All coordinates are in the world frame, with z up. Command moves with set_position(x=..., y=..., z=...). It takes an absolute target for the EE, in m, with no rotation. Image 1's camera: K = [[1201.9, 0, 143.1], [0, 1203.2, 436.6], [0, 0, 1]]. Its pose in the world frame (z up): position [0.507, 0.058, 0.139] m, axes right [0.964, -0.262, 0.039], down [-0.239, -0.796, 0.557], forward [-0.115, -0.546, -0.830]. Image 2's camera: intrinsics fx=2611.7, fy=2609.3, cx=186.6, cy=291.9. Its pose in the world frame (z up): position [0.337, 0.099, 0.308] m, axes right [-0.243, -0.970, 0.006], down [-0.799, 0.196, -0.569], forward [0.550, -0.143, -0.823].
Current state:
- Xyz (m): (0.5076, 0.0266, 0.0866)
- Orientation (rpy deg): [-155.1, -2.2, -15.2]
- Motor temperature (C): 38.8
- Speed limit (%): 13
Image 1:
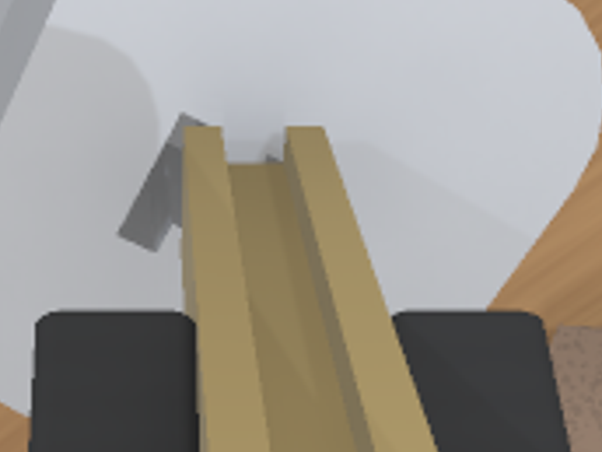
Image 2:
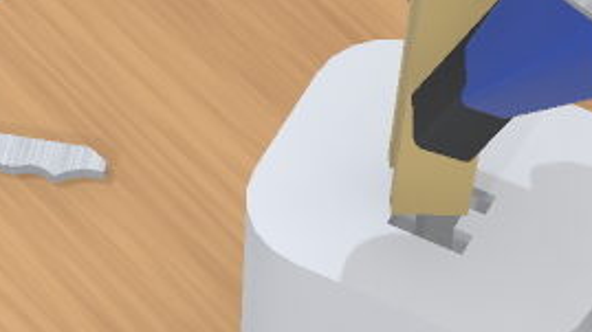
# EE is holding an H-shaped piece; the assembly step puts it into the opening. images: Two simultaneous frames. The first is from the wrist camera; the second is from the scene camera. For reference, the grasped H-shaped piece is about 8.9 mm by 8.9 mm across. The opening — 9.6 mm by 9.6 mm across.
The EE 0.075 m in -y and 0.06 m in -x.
set_position(x=0.4476, y=-0.0484, z=0.0866)

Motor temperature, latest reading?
38.8 C
